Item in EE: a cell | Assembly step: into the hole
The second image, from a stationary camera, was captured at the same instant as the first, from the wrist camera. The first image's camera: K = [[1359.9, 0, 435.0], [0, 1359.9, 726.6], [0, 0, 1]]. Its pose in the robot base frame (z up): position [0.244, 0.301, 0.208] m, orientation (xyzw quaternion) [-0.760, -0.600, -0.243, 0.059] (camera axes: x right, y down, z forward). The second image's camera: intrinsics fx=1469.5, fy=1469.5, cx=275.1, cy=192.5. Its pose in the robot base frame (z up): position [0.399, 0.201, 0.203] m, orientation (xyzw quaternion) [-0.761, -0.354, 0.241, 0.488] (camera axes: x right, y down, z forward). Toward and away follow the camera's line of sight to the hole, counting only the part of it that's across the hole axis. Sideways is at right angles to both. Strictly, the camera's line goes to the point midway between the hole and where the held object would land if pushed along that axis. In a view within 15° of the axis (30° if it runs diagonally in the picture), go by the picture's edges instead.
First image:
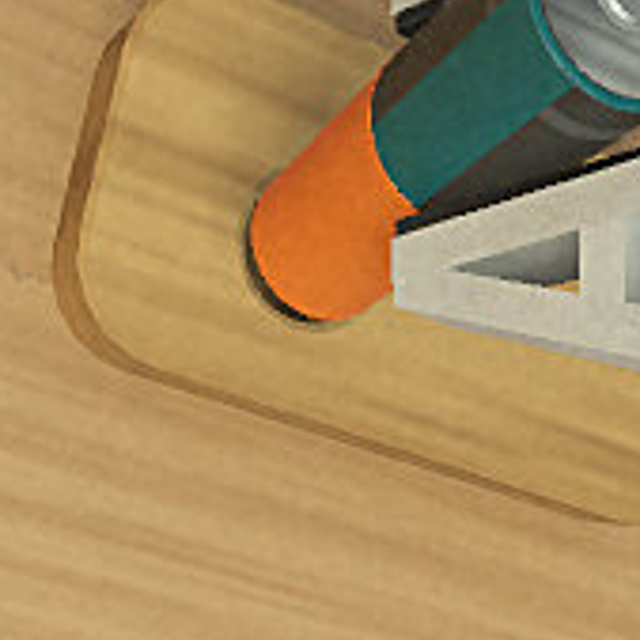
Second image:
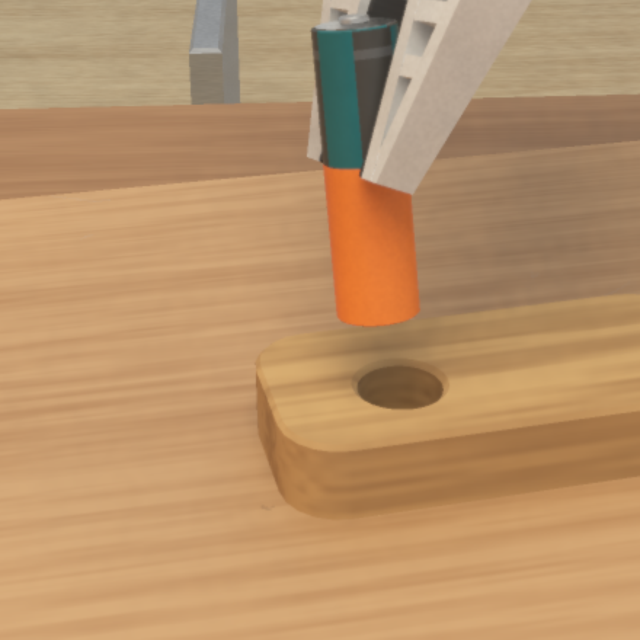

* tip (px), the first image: (321, 245)
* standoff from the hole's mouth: 1.65 cm
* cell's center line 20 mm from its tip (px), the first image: (413, 168)
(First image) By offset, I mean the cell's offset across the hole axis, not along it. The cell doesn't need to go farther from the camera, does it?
Yes, it does.
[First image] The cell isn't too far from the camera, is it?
No, it isn't.
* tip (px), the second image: (378, 314)
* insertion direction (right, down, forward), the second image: [0.02, 0.91, 0.41]
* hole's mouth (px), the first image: (315, 248)
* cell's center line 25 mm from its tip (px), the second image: (366, 172)
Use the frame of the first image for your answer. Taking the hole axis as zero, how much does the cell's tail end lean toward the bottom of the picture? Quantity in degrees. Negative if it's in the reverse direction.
-11
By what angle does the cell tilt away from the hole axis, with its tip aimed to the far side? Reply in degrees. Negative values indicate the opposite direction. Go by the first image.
-5
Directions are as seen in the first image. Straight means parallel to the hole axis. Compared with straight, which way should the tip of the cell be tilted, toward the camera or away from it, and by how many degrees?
Away from the camera, 5°
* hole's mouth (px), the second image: (400, 383)
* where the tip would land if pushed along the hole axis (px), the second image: (377, 396)
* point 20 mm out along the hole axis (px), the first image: (391, 225)
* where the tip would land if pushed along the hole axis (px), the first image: (264, 262)
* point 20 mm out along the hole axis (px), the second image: (401, 283)
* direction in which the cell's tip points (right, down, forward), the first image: [-0.45, 0.00, 0.89]
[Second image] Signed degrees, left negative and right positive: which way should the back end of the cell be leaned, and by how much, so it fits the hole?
+5°
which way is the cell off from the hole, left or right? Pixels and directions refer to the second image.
left
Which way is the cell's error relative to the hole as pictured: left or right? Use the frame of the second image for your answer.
Left
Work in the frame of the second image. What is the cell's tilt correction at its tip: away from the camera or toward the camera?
The tip needs 10° away from the camera.
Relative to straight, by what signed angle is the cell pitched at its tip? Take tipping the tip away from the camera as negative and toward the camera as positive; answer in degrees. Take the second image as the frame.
+10°
